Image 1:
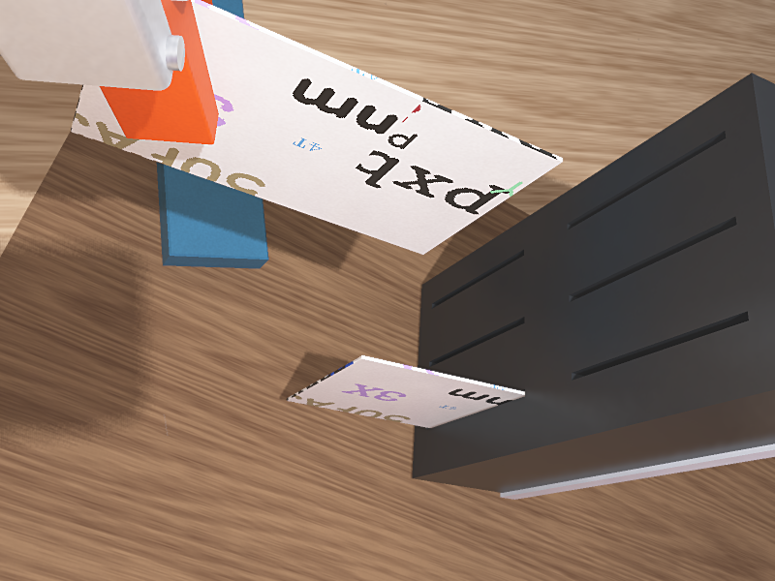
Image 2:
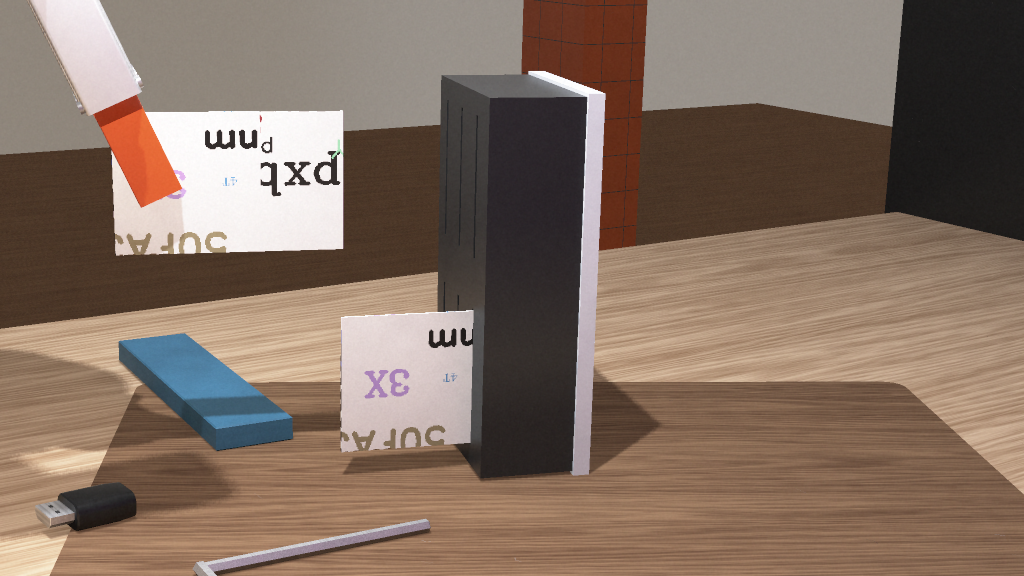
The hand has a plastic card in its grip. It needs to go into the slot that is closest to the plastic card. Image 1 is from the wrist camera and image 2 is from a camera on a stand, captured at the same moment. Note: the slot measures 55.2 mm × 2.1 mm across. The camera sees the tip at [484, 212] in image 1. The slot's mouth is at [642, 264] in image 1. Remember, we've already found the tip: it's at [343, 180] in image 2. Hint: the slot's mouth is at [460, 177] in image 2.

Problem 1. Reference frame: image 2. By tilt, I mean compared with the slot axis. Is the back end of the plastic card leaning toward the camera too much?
No

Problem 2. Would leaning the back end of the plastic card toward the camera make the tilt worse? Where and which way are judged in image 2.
No

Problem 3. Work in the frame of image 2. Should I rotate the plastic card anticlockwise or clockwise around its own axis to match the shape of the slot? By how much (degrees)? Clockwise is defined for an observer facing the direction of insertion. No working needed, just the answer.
2° anticlockwise
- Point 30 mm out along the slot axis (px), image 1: [545, 232]
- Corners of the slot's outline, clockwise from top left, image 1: [569, 294], [734, 216], [735, 225], [570, 302]
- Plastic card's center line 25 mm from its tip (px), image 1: [385, 174]
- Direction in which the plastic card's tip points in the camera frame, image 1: [0.88, 0.29, 0.38]
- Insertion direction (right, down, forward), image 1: [0.88, 0.24, 0.40]
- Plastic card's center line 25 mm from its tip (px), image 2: [277, 181]
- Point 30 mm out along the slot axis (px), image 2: [385, 179]
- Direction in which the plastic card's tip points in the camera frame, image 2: [0.97, -0.03, 0.23]
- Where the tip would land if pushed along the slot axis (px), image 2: [460, 177]
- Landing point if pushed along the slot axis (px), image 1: [642, 264]

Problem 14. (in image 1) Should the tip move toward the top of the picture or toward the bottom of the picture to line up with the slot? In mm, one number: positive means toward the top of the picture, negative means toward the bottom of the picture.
0.2
